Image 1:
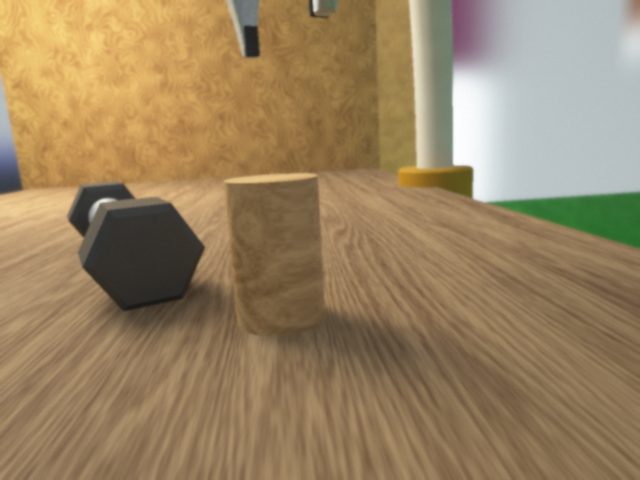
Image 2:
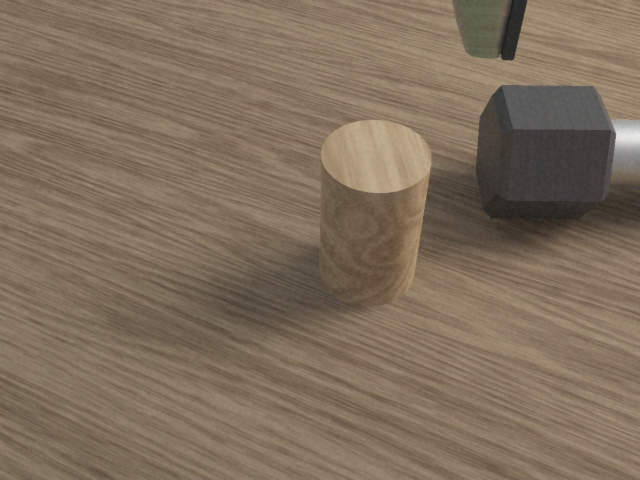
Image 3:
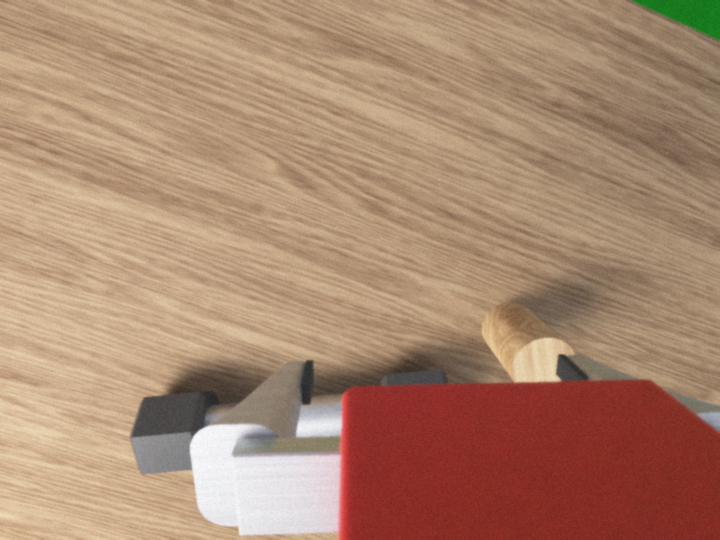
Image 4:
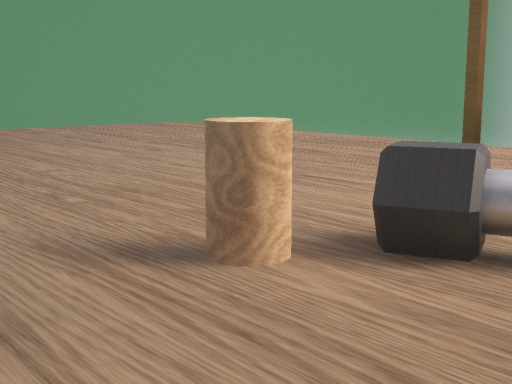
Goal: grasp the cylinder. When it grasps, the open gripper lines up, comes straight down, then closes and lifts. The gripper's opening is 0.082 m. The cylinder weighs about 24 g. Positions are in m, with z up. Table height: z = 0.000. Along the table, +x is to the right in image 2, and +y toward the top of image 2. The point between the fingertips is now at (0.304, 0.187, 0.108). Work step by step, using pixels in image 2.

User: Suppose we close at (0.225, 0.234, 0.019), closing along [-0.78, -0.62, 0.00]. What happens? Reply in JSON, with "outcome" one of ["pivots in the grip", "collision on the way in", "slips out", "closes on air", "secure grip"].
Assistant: Open fingertips: (213, 268) and (412, 158)
Their height above the table: 0.019 m
Way in: clear.
The fingers overlap it by 0.031 m from their tips.
They meet a corner or a slope.
That's too steep for friction to hold.
Answer: {"outcome": "slips out"}
